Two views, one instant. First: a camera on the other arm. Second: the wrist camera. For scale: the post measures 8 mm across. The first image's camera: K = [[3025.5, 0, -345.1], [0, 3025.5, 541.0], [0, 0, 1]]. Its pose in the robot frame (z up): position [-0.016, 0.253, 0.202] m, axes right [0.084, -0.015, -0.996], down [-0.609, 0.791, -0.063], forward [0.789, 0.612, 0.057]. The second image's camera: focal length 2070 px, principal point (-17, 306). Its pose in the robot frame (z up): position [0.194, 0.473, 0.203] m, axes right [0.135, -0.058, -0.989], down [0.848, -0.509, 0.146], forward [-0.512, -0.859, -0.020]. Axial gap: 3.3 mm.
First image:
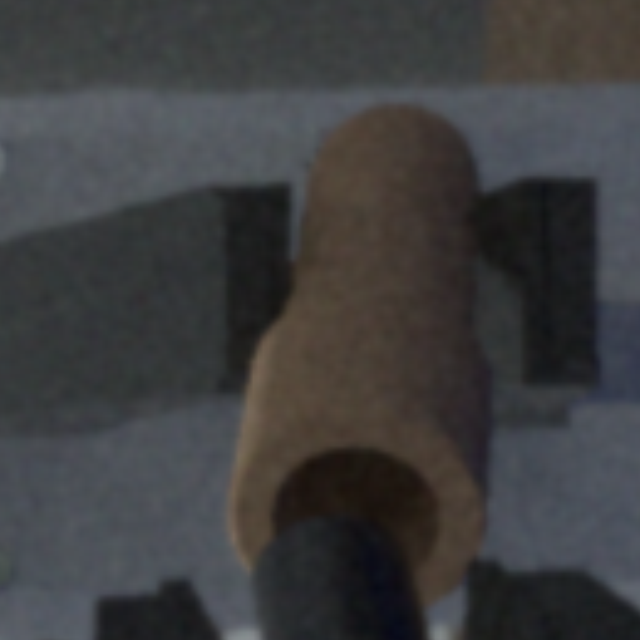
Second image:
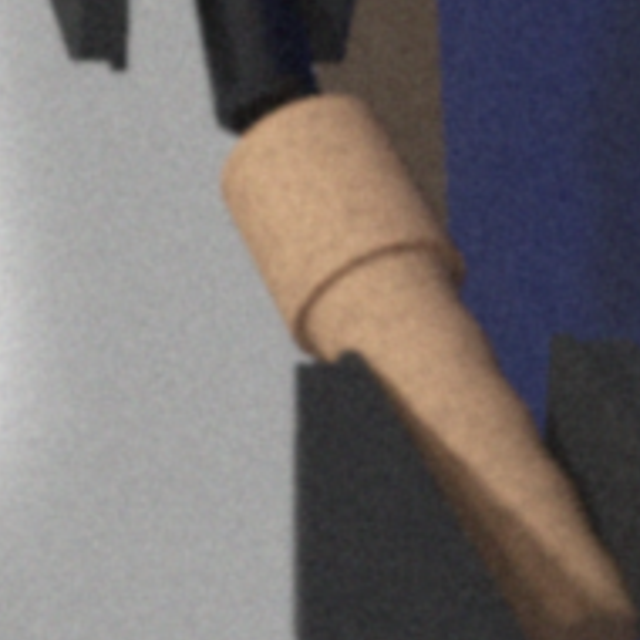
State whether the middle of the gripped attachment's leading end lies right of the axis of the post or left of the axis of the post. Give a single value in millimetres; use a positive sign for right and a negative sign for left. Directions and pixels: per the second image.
+2
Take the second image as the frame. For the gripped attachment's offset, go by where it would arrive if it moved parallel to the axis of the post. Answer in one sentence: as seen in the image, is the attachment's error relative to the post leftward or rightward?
Its error is rightward.
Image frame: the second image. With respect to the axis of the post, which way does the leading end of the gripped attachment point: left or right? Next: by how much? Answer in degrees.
Left, 13 degrees
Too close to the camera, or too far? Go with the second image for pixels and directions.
Too far.
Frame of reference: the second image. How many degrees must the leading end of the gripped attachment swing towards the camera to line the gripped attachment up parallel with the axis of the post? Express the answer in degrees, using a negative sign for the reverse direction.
+3
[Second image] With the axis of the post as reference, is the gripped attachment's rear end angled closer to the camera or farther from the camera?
Closer
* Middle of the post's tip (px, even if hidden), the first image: (327, 567)
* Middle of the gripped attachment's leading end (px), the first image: (355, 519)
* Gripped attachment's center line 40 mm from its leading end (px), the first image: (392, 196)
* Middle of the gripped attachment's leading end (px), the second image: (300, 156)
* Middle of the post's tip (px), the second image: (269, 118)
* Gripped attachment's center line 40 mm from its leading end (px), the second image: (546, 613)
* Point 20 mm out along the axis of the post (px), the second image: (315, 348)
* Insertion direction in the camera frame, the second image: [-0.09, -0.85, 0.53]
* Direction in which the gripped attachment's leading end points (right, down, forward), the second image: [-0.29, -0.76, 0.59]
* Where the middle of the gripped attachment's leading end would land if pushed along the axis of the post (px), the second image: (293, 120)
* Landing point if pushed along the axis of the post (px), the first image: (365, 558)
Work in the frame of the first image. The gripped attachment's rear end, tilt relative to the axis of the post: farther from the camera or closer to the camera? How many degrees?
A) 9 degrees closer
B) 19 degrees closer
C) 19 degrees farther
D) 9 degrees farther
D
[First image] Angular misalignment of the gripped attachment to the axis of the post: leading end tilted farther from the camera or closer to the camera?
Closer
